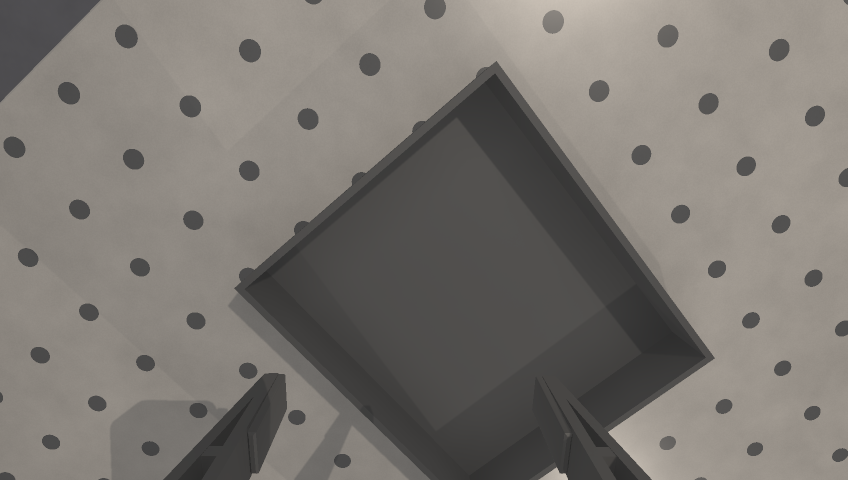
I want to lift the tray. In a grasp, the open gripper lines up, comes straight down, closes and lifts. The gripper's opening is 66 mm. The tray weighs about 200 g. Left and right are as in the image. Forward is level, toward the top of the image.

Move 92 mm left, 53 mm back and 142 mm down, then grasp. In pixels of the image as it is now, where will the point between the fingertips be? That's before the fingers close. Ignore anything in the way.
(260, 334)

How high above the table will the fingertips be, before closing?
16 mm

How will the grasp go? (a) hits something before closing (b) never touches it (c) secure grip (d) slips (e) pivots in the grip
a
